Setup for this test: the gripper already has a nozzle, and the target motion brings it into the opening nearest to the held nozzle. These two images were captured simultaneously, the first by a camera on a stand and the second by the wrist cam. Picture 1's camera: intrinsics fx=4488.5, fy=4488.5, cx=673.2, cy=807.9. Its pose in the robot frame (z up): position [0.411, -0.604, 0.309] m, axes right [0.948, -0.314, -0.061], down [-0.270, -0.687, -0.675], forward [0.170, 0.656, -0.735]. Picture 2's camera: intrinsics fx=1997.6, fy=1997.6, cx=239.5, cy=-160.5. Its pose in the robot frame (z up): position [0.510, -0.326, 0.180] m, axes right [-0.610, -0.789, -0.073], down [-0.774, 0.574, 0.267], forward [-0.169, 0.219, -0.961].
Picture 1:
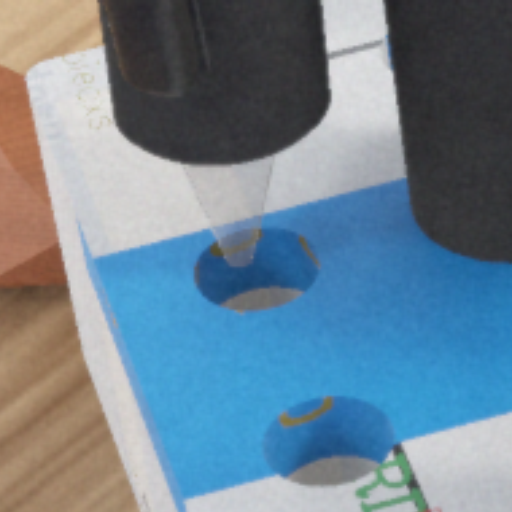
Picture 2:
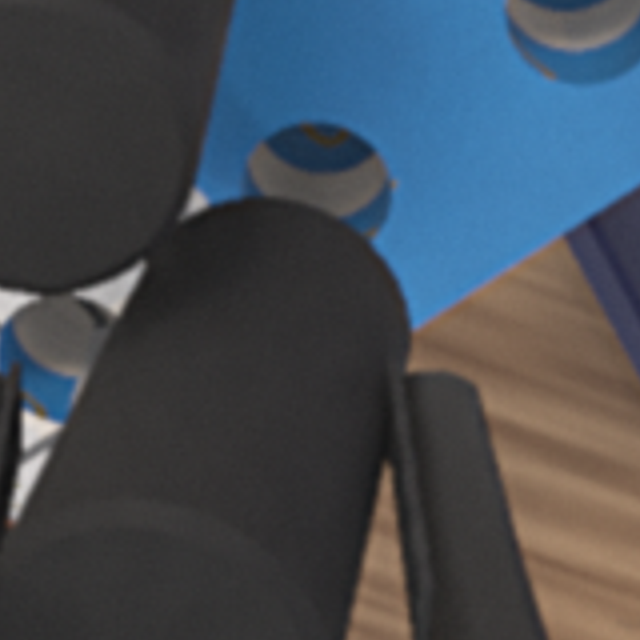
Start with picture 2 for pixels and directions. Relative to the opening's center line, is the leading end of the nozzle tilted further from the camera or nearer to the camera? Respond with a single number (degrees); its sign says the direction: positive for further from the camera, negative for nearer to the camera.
-1.4
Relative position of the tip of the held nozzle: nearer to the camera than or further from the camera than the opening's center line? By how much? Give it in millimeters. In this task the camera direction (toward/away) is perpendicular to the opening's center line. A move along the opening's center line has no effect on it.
1.9 mm further
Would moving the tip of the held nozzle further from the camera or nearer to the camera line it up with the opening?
nearer
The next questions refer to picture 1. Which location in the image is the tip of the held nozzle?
(239, 260)
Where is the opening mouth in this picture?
(256, 268)
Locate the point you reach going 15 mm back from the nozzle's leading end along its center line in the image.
(224, 123)
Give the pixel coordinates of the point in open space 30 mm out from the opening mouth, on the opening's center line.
(213, 11)
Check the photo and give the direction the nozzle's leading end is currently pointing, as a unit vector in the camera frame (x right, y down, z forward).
[0.03, 0.76, 0.65]
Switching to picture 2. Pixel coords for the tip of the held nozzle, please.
(310, 215)
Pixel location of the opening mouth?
(316, 192)
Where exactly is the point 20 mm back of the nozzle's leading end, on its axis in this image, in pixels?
(263, 346)
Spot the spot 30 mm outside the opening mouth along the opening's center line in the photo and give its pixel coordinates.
(299, 396)
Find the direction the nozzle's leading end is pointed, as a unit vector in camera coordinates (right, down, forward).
[0.20, -0.28, 0.94]
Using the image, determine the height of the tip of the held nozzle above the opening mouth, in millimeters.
0.3
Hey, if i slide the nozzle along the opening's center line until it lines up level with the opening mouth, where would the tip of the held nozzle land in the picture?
(311, 213)
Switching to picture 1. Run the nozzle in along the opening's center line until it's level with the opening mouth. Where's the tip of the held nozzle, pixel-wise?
(240, 262)
